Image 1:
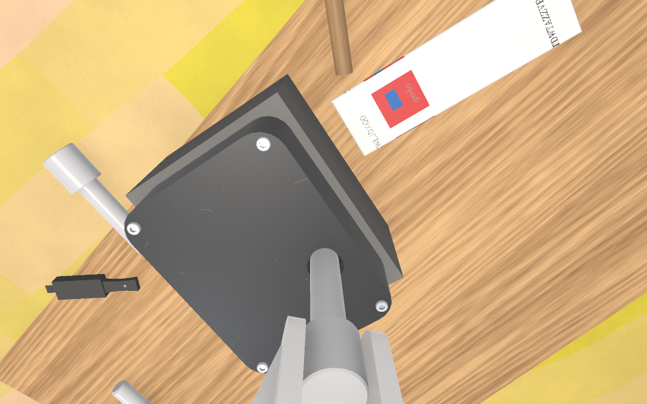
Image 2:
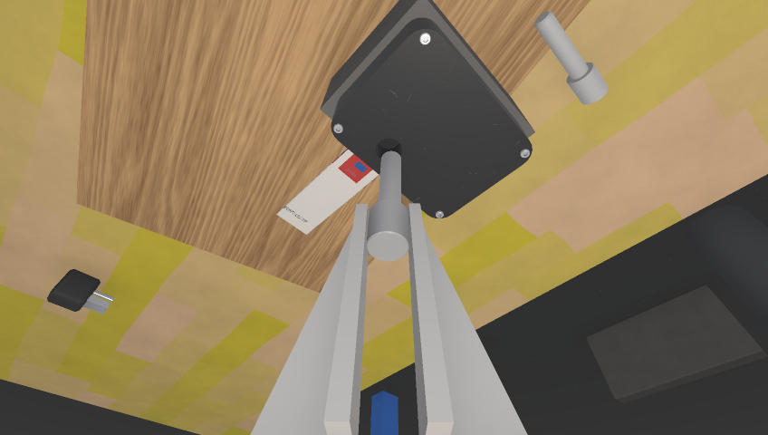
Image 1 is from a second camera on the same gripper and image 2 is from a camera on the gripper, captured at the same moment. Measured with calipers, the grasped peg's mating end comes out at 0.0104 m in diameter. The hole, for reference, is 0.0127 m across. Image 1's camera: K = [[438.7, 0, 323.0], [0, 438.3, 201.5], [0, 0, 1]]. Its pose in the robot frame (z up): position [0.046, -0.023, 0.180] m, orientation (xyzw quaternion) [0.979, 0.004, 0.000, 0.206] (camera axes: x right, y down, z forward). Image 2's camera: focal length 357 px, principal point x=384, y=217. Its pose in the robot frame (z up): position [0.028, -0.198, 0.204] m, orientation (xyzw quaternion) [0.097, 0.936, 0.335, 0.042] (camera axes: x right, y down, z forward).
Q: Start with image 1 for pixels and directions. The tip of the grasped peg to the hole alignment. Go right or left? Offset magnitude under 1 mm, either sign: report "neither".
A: neither
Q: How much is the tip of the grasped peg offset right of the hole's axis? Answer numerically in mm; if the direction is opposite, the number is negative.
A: 0
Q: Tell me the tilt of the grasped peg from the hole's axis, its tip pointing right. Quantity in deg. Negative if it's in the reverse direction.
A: -2
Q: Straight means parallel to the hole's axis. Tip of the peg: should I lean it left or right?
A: Right.
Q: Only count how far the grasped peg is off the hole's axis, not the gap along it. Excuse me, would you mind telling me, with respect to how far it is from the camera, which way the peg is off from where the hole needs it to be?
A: Too near the camera
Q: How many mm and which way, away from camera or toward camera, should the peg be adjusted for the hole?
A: 4 mm away from the camera.
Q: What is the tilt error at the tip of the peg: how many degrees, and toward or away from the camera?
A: 2° away from the camera
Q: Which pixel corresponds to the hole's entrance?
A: x=325, y=266
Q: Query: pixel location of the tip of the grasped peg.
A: x=324, y=259
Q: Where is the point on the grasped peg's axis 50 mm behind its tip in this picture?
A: x=330, y=355
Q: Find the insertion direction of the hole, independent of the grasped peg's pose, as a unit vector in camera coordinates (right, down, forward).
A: [0.00, -0.40, 0.92]
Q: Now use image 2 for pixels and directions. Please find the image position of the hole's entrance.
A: x=388, y=150
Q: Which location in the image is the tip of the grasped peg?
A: x=391, y=158
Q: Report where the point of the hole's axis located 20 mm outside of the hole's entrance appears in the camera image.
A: x=388, y=171
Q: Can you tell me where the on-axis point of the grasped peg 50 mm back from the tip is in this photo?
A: x=388, y=223
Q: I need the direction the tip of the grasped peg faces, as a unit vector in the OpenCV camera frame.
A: [0.04, -0.66, 0.75]
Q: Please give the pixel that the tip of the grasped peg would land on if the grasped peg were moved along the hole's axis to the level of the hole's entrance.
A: x=391, y=157
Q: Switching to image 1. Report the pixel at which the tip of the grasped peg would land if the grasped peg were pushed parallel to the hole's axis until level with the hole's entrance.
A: x=324, y=257
